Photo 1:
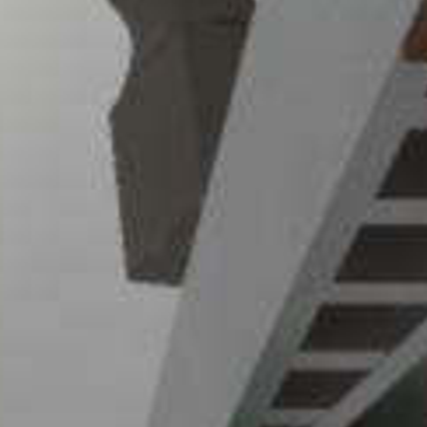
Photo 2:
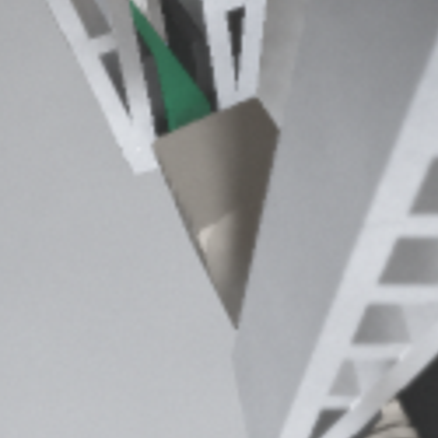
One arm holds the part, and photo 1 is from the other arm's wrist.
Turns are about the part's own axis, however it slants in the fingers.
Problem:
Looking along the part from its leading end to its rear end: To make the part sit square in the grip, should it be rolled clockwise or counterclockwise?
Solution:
counterclockwise

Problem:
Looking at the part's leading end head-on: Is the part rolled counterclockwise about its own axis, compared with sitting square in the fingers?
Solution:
no

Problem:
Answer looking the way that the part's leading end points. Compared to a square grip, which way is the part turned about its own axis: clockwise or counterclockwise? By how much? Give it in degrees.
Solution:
counterclockwise, 28°

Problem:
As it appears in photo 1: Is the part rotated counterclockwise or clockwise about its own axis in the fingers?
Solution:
clockwise
